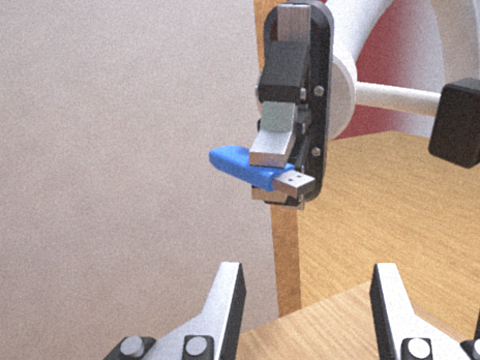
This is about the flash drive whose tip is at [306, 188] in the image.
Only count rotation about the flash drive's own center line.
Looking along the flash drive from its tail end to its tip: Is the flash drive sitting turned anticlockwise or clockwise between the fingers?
anticlockwise
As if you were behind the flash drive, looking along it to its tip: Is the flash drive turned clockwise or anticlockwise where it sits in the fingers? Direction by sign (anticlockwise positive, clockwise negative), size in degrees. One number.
7
